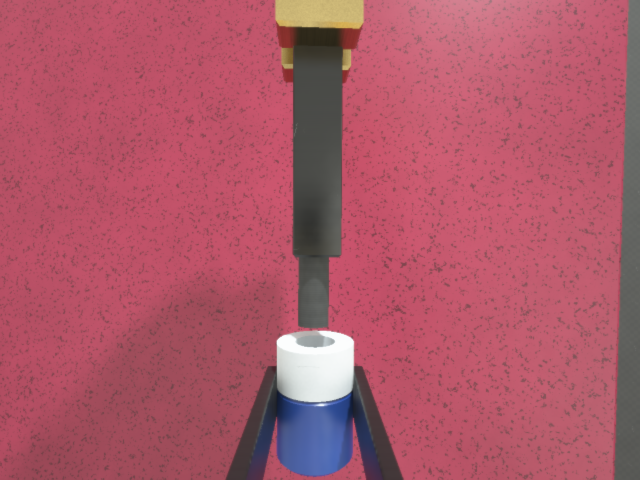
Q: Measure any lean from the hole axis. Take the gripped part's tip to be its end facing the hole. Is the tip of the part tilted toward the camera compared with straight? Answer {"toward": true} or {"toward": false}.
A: {"toward": true}

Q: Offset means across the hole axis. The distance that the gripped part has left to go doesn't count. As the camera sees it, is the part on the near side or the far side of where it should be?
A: the far side

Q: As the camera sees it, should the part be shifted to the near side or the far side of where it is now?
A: the near side

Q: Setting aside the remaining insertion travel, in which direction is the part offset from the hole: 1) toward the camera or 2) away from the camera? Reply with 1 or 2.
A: 2

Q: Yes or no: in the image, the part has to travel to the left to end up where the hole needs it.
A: No

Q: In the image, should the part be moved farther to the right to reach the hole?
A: Yes
